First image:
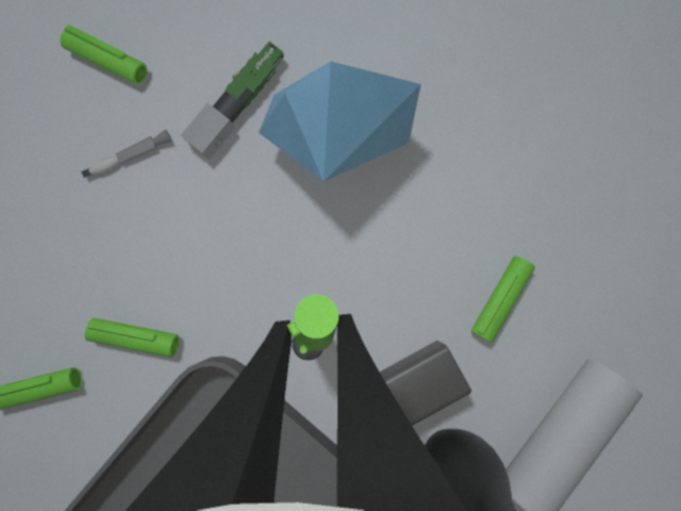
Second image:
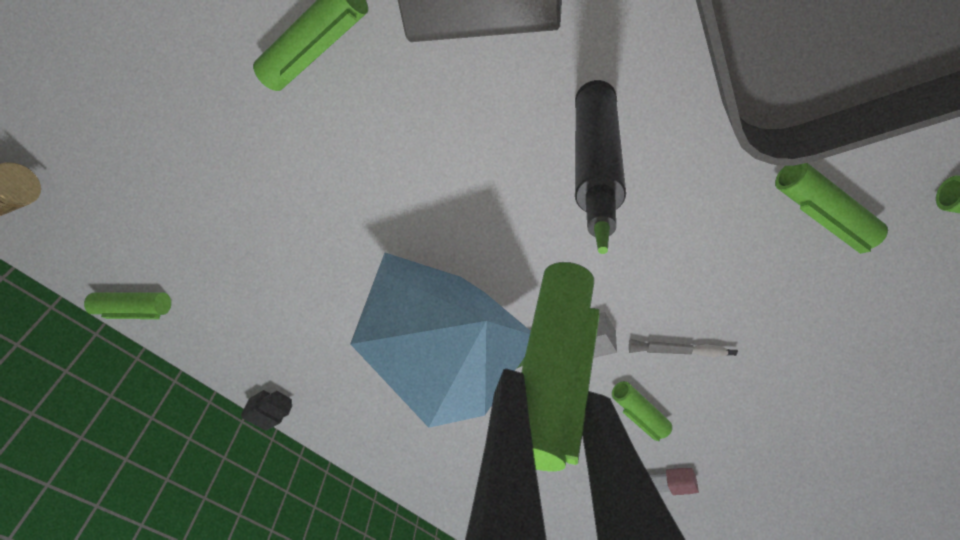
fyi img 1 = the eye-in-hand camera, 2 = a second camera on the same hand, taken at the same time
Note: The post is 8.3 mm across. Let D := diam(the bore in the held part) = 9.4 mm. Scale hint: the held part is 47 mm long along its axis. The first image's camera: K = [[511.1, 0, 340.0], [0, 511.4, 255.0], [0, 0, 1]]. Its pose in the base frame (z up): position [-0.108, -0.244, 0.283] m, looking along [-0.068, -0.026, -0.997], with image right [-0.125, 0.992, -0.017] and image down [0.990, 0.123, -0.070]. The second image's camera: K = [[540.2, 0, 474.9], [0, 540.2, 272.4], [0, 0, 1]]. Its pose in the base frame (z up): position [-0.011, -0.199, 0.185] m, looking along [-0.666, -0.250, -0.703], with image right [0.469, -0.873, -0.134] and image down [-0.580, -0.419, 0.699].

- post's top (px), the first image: (303, 350)
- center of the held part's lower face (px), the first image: (317, 334)
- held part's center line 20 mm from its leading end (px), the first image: (317, 327)
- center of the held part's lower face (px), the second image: (568, 277)
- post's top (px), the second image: (602, 250)
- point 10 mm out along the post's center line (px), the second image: (604, 278)
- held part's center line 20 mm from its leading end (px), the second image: (555, 345)
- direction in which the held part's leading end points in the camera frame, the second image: [0.25, -0.79, 0.56]
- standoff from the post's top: 6.3 mm
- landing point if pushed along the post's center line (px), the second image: (569, 259)
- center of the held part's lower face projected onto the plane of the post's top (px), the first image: (318, 332)
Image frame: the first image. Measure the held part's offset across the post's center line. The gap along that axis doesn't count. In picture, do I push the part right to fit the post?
No
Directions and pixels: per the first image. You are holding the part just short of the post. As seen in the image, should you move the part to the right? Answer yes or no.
No
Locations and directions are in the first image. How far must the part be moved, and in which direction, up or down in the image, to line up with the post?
6.8 mm down
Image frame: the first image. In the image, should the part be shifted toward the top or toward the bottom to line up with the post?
Toward the bottom
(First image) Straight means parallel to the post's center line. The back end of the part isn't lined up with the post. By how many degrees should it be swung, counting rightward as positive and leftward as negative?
-3°
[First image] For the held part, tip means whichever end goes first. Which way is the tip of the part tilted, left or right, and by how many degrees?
Left, 3 degrees
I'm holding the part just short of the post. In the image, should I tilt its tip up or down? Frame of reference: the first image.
Up
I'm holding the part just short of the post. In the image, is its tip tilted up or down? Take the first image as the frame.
Down
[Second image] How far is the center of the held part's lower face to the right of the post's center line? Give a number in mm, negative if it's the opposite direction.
-8.5
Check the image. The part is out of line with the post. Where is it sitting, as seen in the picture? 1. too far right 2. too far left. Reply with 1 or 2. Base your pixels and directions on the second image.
2
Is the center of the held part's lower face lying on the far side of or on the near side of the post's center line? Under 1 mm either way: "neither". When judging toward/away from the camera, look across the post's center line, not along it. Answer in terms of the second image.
far side
